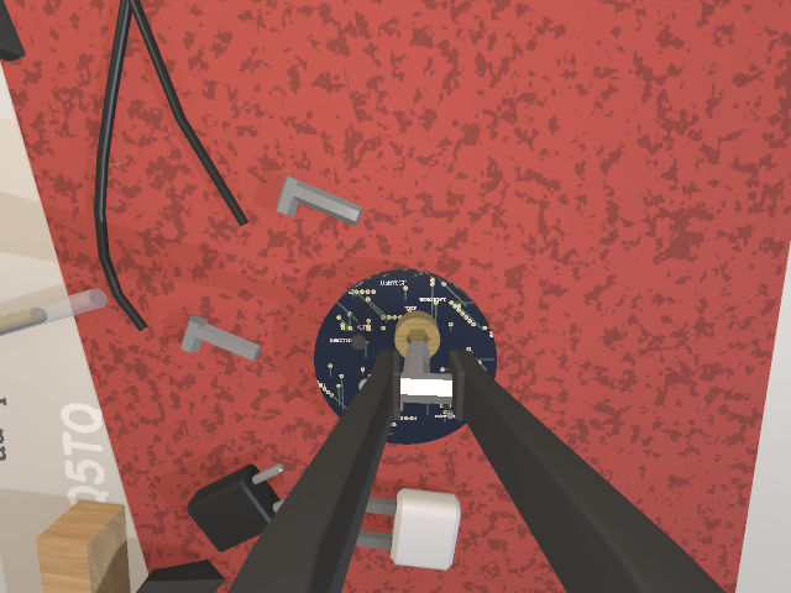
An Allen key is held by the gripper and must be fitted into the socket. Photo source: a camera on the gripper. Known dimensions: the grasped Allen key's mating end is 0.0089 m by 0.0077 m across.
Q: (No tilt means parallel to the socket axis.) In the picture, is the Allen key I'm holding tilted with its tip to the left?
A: No
